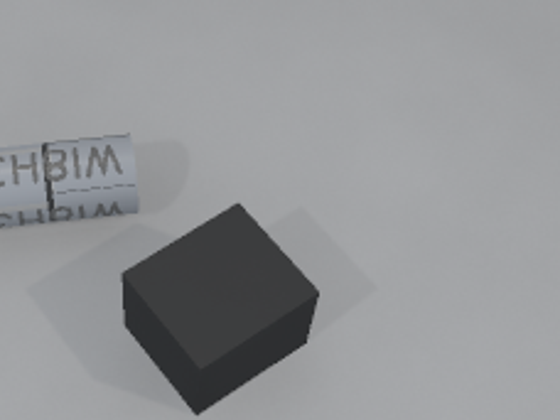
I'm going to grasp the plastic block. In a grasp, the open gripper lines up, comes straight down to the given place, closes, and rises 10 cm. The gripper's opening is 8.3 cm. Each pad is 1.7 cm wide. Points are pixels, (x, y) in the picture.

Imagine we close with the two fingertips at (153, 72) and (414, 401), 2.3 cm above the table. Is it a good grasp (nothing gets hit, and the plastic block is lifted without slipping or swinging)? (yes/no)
no
